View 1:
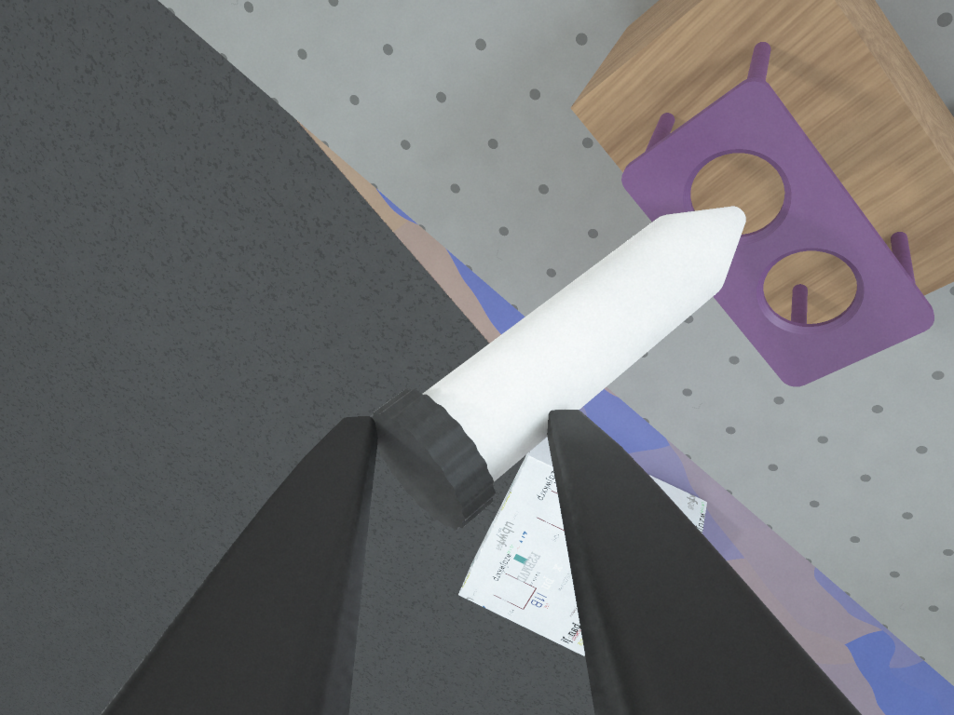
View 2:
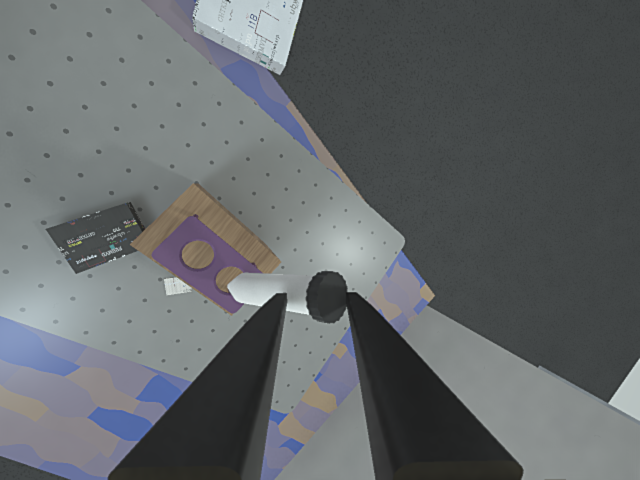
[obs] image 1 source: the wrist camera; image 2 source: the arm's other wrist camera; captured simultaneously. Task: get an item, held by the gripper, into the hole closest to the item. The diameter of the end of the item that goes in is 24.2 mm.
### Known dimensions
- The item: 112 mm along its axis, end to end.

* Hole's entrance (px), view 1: (735, 198)
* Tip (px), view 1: (736, 216)

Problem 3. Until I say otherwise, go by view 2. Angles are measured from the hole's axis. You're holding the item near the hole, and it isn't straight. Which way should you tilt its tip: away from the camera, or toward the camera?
toward

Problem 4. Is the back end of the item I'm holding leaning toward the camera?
Yes.
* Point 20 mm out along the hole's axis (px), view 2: (232, 288)
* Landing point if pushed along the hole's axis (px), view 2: (229, 281)
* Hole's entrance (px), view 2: (230, 280)
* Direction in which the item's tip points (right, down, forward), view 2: [-0.76, 0.05, 0.65]
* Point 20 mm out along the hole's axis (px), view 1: (729, 231)
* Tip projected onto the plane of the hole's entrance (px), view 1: (739, 197)
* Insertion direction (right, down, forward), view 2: [-0.37, -0.19, 0.91]
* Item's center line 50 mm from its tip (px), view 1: (611, 315)
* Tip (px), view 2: (230, 286)

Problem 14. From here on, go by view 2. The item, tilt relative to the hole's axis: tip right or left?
Left

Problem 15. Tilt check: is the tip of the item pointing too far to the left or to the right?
left
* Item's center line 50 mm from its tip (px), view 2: (267, 290)

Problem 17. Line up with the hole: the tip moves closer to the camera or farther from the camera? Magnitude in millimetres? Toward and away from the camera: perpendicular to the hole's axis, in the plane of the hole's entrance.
Closer, 0.6 mm
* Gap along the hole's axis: 12.4 mm

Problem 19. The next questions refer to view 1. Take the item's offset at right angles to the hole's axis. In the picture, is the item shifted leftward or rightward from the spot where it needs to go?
It's shifted rightward.

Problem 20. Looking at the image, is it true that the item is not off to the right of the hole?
No
